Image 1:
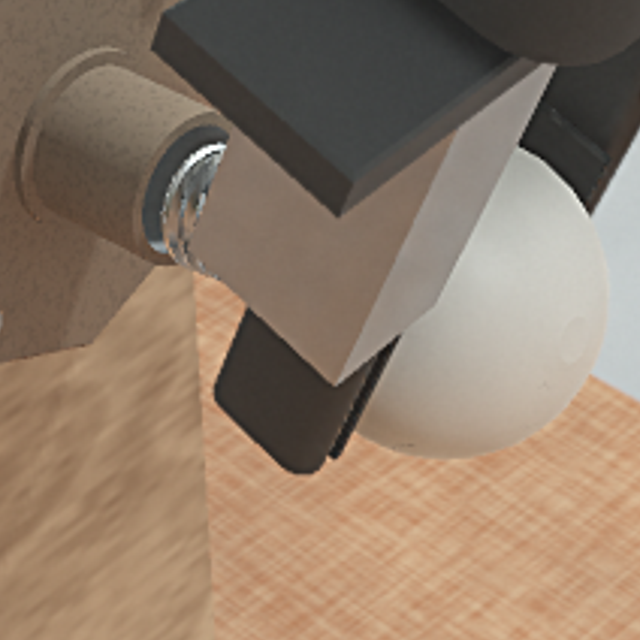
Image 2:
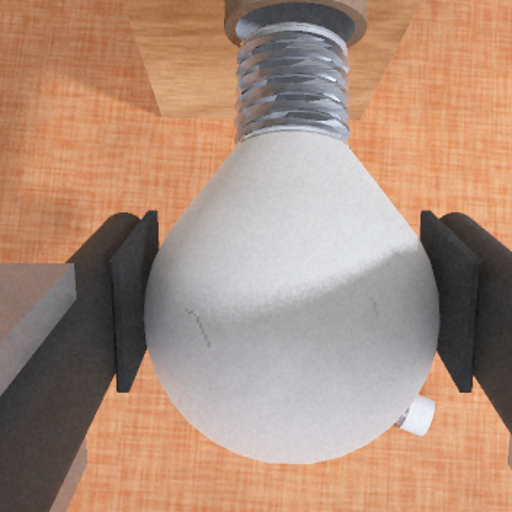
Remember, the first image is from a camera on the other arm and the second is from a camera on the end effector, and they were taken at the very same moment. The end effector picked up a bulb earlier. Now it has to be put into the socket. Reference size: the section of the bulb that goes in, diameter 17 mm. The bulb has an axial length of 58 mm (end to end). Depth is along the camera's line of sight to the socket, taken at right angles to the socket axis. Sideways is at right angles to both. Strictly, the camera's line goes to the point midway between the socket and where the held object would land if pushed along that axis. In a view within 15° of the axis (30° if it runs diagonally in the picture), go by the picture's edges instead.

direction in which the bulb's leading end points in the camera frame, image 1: [-0.70, -0.18, 0.68]
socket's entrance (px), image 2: (295, 30)
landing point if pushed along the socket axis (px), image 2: (292, 33)
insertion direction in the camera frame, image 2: [0.00, -0.99, 0.16]
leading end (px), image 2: (292, 51)
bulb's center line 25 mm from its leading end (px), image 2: (291, 210)
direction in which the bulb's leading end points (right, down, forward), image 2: [0.02, -0.96, 0.29]
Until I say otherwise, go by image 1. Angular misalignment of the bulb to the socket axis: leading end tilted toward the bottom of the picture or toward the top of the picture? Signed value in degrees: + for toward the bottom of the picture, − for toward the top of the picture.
5
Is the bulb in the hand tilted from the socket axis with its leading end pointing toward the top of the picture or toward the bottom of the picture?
down
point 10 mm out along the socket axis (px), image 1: (248, 218)
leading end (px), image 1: (204, 205)
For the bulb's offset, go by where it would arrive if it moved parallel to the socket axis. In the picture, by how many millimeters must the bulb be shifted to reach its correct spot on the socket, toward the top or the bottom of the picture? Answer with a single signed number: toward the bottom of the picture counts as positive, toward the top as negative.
-1.0 mm
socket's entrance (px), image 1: (189, 189)
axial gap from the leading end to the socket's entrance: 2.8 mm
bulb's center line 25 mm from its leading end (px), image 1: (351, 258)
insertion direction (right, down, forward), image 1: [-0.73, -0.30, 0.61]
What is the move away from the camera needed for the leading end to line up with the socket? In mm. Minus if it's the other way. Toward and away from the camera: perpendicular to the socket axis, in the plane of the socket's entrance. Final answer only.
-0.5
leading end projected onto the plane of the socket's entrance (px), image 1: (188, 197)
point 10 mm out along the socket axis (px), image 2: (295, 94)
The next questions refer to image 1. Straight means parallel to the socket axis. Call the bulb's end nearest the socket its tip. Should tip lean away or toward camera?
toward
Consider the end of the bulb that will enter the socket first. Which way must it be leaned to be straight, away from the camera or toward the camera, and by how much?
Toward the camera, 6°
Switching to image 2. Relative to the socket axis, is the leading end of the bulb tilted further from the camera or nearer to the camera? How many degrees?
8° further
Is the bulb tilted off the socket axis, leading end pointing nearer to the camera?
no
